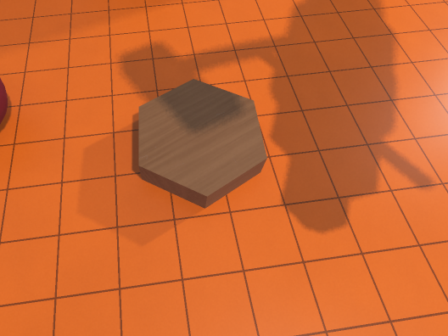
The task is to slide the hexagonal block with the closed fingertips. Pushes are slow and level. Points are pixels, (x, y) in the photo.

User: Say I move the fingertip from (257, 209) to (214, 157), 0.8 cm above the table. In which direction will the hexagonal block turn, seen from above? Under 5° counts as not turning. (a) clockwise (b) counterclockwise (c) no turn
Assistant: c
